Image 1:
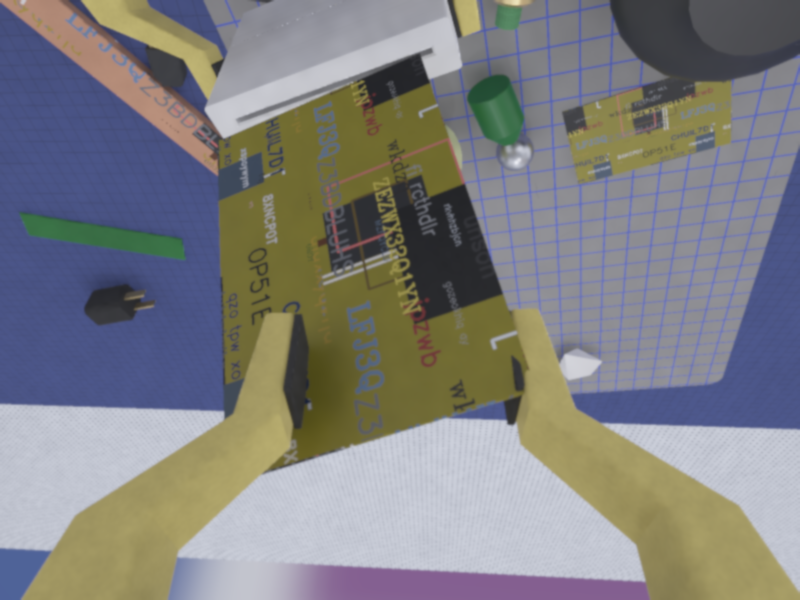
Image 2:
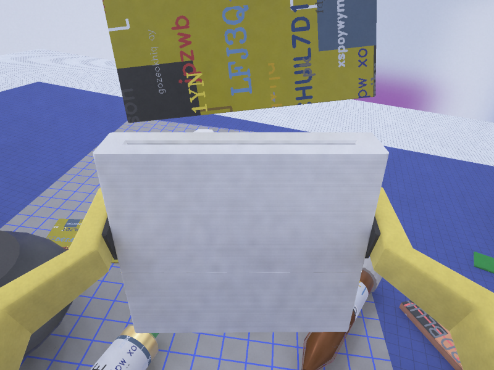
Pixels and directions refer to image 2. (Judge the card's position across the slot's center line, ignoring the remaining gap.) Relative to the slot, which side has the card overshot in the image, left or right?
Right

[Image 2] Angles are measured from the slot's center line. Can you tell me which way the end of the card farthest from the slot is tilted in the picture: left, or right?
Left

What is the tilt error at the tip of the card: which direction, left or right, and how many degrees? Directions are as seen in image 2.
Right, 6°

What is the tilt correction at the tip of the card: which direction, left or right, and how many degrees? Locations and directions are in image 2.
Left, 6°

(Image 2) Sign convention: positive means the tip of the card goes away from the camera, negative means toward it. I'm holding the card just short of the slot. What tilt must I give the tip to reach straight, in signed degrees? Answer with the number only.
12

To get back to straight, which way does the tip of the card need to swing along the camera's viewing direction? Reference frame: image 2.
Away from the camera

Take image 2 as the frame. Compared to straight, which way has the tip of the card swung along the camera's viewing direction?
Toward the camera

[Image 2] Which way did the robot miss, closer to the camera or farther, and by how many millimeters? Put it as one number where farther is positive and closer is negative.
-2.5 mm

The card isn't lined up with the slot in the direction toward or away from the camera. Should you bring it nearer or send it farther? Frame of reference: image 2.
Farther

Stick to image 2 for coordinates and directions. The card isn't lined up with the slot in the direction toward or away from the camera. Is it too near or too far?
Too near
